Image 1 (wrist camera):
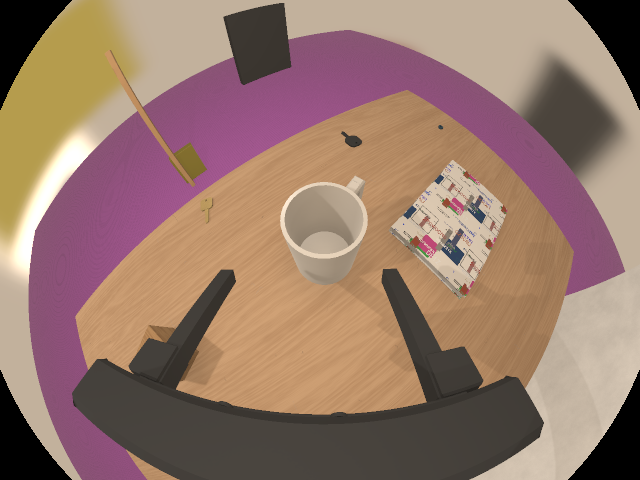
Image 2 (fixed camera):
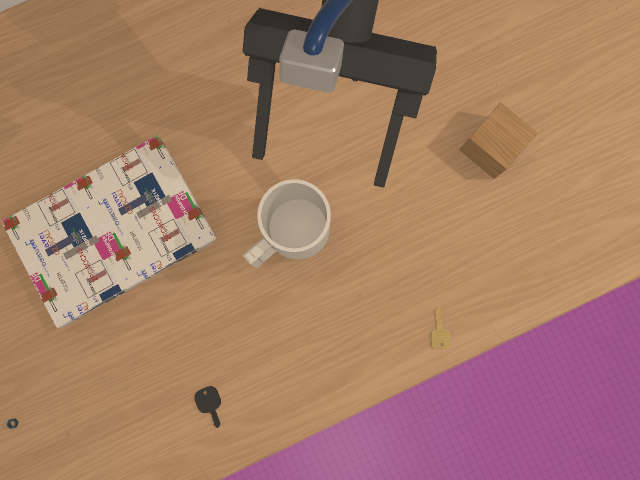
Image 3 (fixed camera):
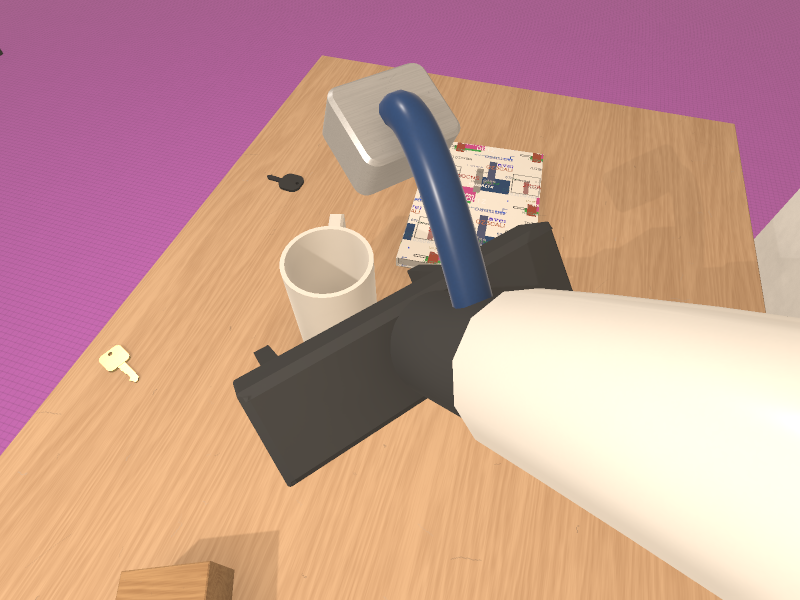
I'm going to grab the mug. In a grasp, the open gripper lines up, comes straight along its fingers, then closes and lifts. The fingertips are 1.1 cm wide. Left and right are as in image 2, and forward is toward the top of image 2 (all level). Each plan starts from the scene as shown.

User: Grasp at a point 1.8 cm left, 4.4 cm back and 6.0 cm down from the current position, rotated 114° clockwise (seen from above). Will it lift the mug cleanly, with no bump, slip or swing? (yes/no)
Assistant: yes

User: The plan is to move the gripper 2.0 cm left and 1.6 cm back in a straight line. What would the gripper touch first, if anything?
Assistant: Nothing

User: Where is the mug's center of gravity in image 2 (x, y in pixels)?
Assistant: (291, 227)

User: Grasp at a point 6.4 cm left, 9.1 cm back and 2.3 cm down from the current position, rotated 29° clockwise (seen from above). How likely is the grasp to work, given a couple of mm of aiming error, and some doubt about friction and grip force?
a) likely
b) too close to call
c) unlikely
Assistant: a

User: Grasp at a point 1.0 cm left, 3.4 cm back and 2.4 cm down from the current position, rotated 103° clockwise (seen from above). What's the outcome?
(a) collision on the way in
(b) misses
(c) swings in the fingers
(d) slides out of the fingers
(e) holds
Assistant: e

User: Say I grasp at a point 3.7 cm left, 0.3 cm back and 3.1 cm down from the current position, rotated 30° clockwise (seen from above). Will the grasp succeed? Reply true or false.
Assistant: false

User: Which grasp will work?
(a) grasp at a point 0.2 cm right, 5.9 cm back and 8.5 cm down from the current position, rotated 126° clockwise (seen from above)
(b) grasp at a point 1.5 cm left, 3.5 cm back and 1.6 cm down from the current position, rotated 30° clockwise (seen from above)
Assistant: (b)

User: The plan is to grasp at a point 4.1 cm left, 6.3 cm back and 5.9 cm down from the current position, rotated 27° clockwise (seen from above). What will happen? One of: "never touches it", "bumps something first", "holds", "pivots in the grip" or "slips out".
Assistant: holds

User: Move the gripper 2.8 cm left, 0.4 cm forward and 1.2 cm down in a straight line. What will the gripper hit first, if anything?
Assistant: Nothing
